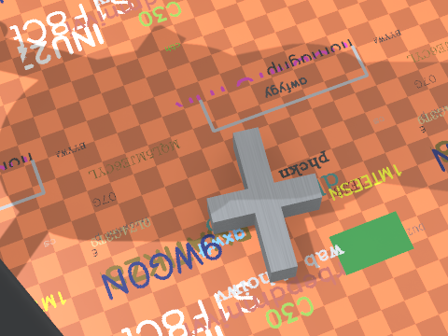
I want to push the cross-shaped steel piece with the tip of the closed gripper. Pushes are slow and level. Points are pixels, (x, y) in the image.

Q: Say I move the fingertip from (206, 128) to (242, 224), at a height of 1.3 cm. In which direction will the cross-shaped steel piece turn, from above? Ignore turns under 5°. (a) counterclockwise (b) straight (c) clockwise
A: a
